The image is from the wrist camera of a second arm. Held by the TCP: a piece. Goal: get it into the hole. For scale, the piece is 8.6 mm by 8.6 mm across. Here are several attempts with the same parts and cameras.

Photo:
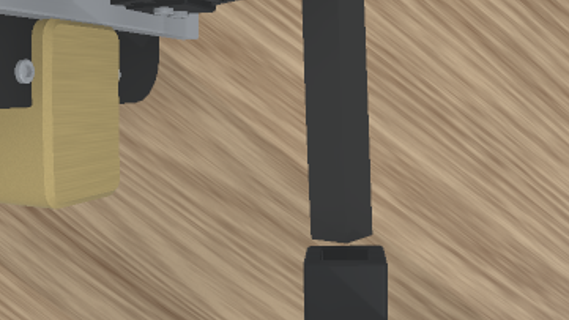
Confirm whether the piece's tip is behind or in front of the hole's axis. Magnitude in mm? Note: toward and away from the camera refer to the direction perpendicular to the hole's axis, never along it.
3.7 mm behind

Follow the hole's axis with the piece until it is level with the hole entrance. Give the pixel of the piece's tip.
(342,249)

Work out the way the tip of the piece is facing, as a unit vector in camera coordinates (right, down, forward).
[0.04, 1.00, 0.06]

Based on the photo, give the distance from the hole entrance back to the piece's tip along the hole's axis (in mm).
2.5

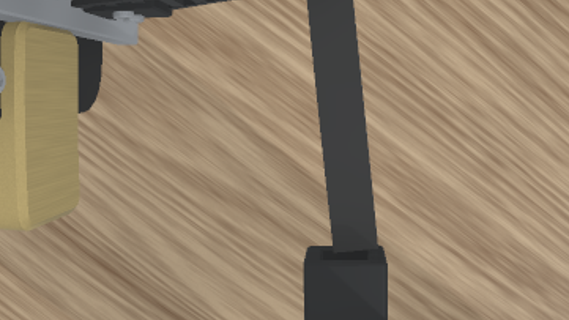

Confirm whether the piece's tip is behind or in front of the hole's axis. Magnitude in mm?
4.6 mm behind

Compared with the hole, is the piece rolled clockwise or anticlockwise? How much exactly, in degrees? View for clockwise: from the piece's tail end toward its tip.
2 degrees clockwise

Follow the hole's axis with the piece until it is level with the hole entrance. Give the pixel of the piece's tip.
(356,248)

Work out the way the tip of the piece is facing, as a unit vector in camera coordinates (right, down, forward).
[0.10, 0.99, 0.08]

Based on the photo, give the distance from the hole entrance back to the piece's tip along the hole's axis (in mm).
0.7

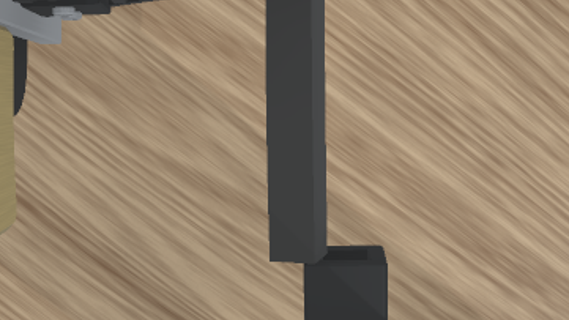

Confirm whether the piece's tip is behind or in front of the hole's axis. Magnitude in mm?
2.6 mm in front

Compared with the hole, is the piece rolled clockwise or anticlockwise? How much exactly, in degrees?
14 degrees clockwise

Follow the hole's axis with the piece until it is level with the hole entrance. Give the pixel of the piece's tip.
(299,257)

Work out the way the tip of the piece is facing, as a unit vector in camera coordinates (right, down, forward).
[0.01, 1.00, 0.06]

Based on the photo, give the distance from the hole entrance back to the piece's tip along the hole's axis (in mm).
0.1

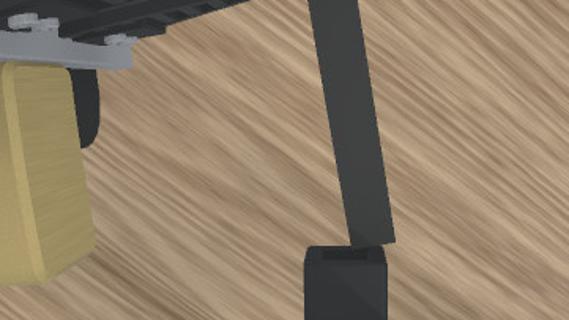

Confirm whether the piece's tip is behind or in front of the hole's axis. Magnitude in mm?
4.6 mm behind

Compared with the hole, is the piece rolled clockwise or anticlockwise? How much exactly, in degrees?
0 degrees

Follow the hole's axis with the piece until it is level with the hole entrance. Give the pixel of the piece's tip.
(372,248)

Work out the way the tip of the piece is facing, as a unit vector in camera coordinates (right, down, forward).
[0.16, 0.95, 0.25]

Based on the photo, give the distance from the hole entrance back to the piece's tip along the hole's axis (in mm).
2.2

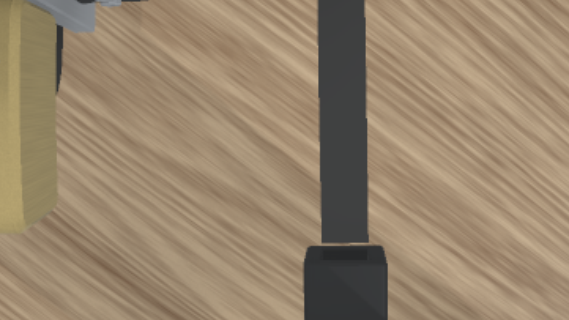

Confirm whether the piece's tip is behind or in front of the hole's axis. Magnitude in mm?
0.1 mm in front

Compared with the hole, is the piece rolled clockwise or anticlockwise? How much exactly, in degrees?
0 degrees

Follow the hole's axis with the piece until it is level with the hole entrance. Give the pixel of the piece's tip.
(345,254)

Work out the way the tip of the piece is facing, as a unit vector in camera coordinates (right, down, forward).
[0.02, 1.00, 0.06]

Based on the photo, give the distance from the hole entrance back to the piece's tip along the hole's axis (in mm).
3.1

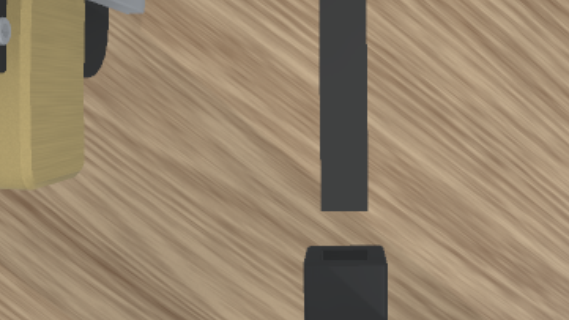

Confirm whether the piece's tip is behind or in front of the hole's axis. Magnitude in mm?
0.0 mm

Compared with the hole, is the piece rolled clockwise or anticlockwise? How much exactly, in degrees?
0 degrees

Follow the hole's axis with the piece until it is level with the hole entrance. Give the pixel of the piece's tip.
(345,254)

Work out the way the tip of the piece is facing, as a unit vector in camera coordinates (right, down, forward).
[0.01, 1.00, 0.06]

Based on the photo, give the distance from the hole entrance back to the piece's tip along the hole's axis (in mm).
9.1

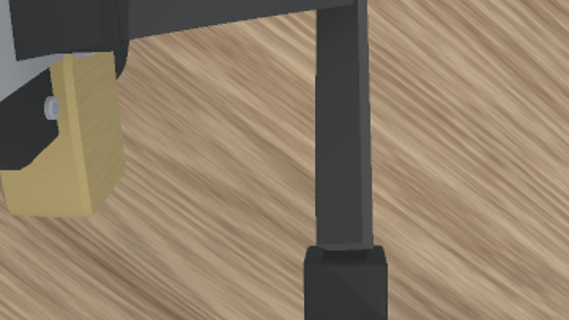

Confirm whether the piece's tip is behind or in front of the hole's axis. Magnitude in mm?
5.1 mm in front

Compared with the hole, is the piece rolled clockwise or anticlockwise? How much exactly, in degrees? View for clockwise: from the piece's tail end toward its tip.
15 degrees clockwise

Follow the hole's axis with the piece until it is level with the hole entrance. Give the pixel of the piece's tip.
(345,260)

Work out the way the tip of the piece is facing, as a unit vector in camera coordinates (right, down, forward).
[0.02, 0.95, -0.30]

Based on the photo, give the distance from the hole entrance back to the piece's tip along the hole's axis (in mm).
2.5

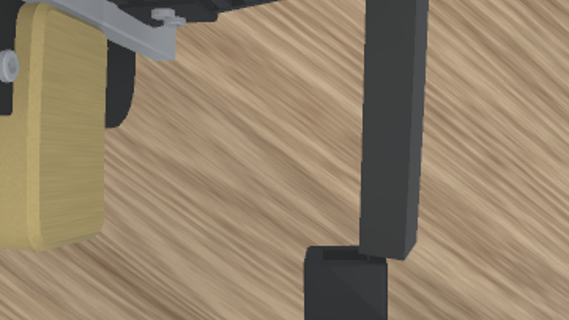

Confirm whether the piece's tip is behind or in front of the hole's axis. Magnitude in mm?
3.0 mm in front

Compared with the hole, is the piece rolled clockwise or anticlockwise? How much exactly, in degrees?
21 degrees clockwise

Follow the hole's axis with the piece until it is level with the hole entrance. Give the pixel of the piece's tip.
(388,257)

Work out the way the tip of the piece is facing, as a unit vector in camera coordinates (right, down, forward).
[-0.02, 0.96, 0.26]

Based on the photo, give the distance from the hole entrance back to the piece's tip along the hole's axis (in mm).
1.9
